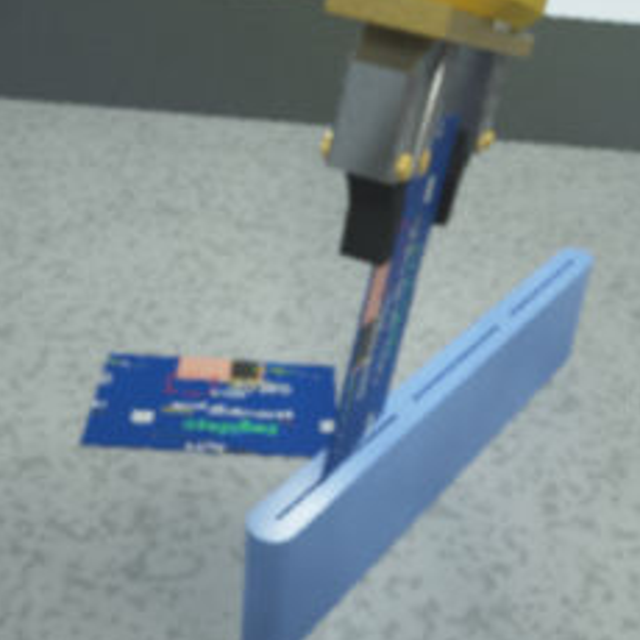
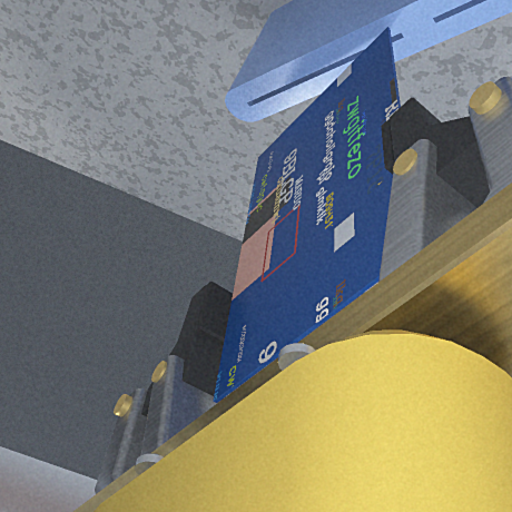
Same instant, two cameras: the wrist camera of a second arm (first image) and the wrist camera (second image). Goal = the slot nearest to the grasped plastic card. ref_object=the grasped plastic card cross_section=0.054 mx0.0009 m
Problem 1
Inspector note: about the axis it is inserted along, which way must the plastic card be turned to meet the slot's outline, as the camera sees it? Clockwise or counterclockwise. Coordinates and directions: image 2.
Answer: clockwise
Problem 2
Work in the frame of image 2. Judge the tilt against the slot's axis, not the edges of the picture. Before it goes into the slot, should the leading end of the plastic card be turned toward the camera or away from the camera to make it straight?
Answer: toward
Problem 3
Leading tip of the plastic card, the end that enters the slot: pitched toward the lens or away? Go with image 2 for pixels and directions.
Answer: Away
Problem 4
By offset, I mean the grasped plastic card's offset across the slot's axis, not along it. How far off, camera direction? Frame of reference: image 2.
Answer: 2 mm too far from the camera.
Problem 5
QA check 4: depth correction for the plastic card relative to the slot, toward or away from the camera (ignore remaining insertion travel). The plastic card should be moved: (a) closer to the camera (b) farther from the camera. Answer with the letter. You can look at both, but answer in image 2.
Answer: a
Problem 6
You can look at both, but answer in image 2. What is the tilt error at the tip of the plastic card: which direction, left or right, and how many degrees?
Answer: Left, 8°
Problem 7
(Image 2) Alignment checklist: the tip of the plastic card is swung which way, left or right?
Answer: left
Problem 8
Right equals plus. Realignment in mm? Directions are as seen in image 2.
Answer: -3 mm
